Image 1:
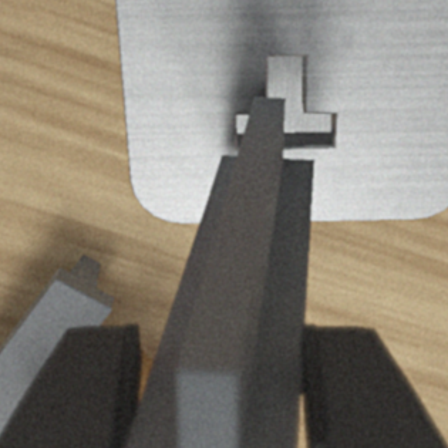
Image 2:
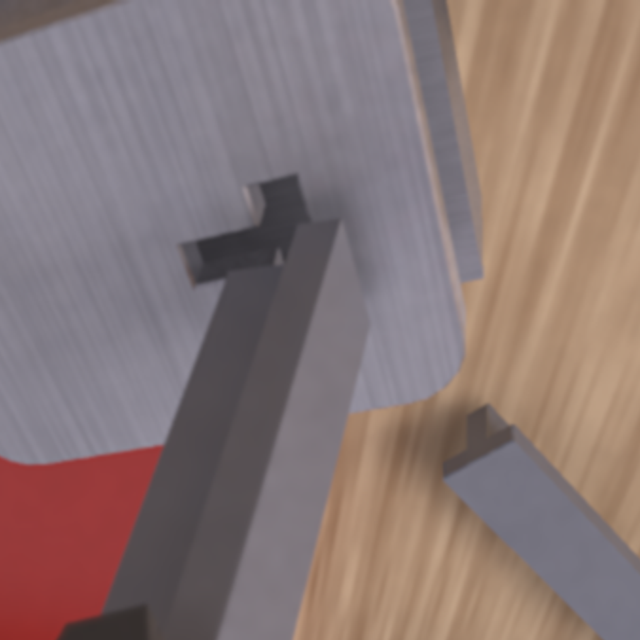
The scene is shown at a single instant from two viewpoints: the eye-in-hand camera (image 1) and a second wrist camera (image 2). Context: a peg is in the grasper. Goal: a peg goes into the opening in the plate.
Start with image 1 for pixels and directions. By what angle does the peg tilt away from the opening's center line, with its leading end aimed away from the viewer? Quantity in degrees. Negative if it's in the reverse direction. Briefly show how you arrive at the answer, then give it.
Leading end at (268, 141)
50 mm back along its center line: (243, 267)
If it were straight, that would be at (283, 309)
The difference has a component of 42.9 px toward the viewer
At about 6.13 px/mm, that's 42.9 / 6.13 = 7.0 mm
Its back end leans asin(7.0 / 50) = 8° that way, so its leading end points away from the viewer
Answer: 8
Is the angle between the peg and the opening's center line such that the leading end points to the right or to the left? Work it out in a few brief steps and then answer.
Leading end at (268, 141)
50 mm back along its center line: (243, 267)
If it were straight, that would be at (283, 309)
The difference has a component of 34.6 px to the left
At about 7.52 px/mm, that's 34.6 / 7.52 = 4.6 mm
Its back end leans asin(4.6 / 50) = 5° that way, so its leading end points to the right
Answer: right
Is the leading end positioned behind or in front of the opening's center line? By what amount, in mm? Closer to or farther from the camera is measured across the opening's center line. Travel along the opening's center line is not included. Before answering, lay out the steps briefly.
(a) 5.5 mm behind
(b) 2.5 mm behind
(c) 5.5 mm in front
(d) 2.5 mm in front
Image 1: leading end at (268, 141), opening at (286, 103)
Image 2: leading end at (294, 278), opening at (249, 253)
Let g be the gap along the axis, d the offset away from image 1's camera, and s the offset to the right in image 1
s ≈ -3.9 mm
In image 1 it looks 6.4 mm out along the axis: 0.42 g + 0.91 d + 0.03 s = 6.4
In image 2 it looks 1.7 mm out along the axis: 0.51 g - 0.51 d - 0.69 s = 1.7
Solving: g = 3.6 mm, d = 5.5 mm
Answer: a
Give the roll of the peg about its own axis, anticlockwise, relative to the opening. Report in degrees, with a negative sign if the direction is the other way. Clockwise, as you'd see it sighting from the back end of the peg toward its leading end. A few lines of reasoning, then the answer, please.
Across its leading end, its midline runs from (221, 139) to (315, 144)
Matched to the opening, that would run from (221, 140) to (315, 142)
So it's rolled about 1° clockwise
Answer: -1
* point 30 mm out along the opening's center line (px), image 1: (297, 184)
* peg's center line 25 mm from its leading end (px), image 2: (252, 412)
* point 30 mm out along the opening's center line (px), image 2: (213, 385)
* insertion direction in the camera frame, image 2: [0.19, -0.70, 0.69]
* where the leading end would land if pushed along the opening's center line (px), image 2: (297, 265)
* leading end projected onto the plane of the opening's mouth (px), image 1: (267, 133)
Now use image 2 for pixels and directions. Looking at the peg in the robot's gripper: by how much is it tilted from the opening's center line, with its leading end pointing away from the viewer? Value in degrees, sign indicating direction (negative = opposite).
-9
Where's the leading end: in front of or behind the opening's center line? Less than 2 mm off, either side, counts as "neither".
neither
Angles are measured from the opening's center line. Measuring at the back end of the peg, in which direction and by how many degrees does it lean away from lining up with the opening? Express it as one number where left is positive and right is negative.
+4°
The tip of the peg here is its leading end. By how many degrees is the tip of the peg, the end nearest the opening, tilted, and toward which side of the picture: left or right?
4° to the right
